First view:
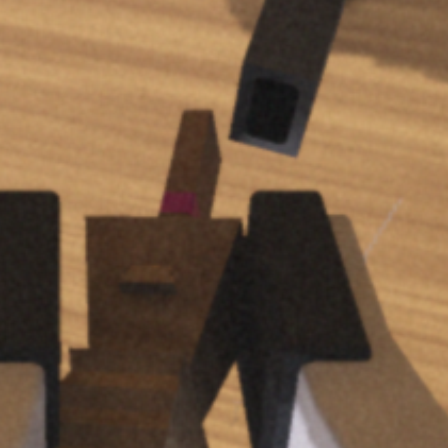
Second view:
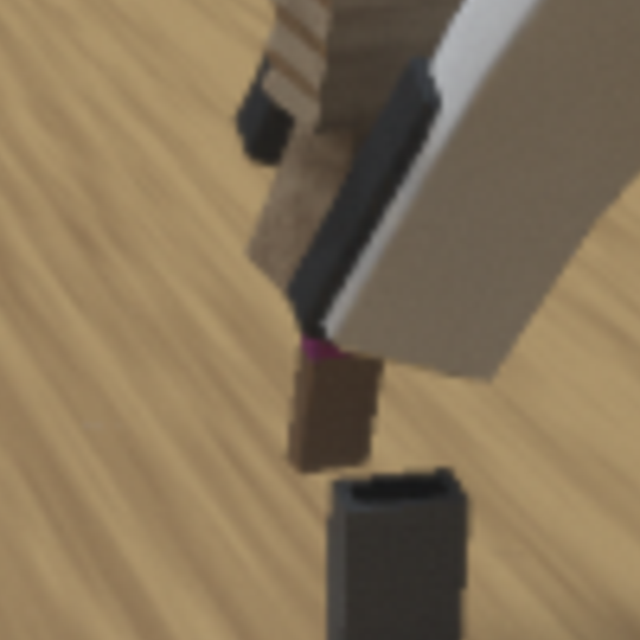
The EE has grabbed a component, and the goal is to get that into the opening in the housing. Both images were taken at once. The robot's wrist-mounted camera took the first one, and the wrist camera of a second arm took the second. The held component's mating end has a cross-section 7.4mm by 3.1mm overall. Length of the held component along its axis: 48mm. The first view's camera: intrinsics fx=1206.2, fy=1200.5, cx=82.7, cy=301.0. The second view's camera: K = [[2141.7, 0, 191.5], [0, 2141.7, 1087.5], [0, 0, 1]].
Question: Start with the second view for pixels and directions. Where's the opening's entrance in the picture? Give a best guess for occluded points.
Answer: (399, 489)
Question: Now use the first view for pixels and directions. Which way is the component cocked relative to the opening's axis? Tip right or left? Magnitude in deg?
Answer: 6° left
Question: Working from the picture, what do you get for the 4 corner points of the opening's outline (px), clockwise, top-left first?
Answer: (255, 76), (299, 88), (284, 145), (244, 134)
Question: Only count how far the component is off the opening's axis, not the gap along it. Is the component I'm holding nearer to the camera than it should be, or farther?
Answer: It's farther than it should be.
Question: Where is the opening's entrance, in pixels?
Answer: (270, 111)
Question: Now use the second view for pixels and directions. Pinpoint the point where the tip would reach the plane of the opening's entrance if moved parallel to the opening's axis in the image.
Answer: (326, 467)
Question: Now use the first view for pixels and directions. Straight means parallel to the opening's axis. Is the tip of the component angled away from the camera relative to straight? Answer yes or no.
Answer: yes
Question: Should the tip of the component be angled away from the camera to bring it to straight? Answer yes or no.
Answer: no
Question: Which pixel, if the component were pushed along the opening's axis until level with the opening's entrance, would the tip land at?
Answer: (204, 130)
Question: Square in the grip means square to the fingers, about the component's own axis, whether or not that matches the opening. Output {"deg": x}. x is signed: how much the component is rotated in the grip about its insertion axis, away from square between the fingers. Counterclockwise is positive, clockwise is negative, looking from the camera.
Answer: {"deg": 13}
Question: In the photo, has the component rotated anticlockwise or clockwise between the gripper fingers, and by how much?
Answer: It has rotated 13° anticlockwise between the fingers.
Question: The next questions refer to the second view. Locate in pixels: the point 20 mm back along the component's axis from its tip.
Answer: (356, 250)
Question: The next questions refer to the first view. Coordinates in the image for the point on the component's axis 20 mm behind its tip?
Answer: (168, 291)
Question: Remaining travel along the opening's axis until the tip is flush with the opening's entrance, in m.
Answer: 0.0005 m
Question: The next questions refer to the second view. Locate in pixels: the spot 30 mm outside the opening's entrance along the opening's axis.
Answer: (413, 140)
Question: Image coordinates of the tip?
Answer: (326, 462)
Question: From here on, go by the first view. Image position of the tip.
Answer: (202, 134)
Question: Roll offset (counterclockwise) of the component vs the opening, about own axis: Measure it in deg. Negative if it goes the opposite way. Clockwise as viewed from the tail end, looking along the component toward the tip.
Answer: 15
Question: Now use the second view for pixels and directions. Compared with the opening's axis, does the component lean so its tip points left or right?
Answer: Left
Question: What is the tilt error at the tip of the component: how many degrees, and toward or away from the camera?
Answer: 5° away from the camera
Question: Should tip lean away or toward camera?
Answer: toward
